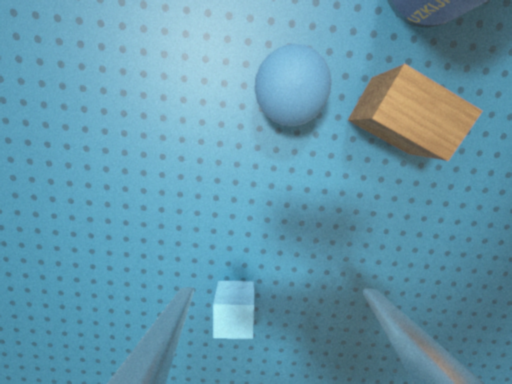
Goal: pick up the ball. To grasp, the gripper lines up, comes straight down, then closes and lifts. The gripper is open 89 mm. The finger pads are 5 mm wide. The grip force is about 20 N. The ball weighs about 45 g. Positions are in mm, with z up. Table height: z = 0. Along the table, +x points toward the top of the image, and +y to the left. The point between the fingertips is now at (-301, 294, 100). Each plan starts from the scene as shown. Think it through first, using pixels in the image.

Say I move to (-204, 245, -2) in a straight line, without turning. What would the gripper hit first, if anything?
Path of the gripper's tip: (279, 290) to (328, 110)
Height above the table: 100 mm to -2 mm
After 112 mm, a finger hits the block at (407, 138).
Answer: The block

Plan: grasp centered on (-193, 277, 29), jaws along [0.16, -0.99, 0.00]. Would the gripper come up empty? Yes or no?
Open fingertips: (233, 101) and (360, 79)
Their height above the table: 29 mm
Way in: clear.
The fingers overlap it by 24 mm from their tips.
Width at the pads: 51 mm
Once gripped, the pads press on it about 15° from head-on.
Weight: about 45 g
Center of mass: (292, 87), 3 mm horizontally from the middle of where it's gripped
The pads can hold that.
Answer: No
